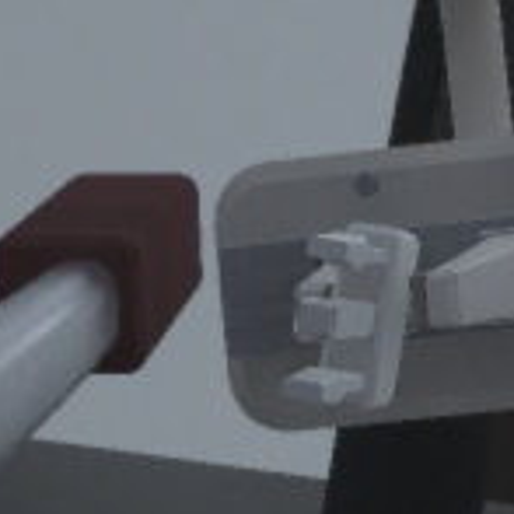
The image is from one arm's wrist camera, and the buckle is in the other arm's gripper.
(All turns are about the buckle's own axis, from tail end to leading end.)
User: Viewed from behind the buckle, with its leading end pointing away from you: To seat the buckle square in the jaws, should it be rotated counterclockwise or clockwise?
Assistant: clockwise
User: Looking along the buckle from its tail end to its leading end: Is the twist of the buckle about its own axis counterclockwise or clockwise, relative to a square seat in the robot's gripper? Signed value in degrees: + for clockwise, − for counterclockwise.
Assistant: -15
